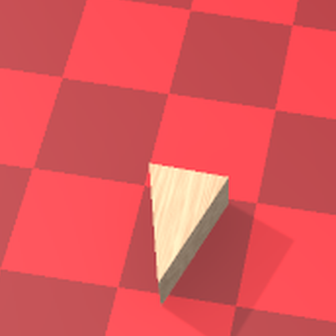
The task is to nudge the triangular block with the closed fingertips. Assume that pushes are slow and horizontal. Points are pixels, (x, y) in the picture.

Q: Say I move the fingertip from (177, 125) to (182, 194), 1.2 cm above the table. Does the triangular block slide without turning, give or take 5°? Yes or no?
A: Yes
